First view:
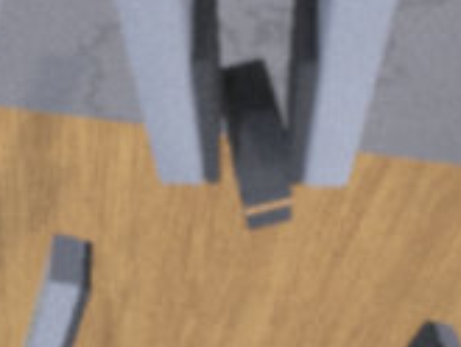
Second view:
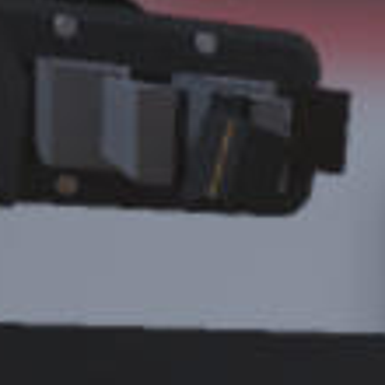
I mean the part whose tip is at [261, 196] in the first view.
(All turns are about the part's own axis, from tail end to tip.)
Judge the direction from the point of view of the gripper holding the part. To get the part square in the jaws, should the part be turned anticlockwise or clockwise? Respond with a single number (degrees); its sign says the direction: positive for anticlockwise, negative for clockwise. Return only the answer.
-14
